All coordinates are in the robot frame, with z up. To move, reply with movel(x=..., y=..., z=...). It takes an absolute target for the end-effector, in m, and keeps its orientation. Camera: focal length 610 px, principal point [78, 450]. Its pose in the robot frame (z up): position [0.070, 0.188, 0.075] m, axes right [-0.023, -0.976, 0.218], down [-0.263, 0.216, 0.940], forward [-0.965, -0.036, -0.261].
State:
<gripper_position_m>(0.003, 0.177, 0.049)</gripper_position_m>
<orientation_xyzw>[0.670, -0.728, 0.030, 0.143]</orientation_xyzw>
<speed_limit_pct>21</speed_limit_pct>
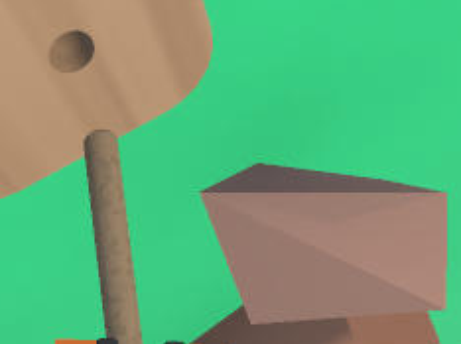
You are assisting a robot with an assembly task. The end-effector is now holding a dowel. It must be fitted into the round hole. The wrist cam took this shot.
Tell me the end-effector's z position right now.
0.049 m

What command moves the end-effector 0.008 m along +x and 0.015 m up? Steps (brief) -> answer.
Now at (0.003, 0.177, 0.049)
Move by (0.008, 0.000, 0.015)
x: 0.003 + 0.008 = 0.011
y: 0.177 + 0.000 = 0.177
z: 0.049 + 0.015 = 0.064
Final answer: movel(x=0.011, y=0.177, z=0.064)

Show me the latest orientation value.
[0.670, -0.728, 0.030, 0.143]
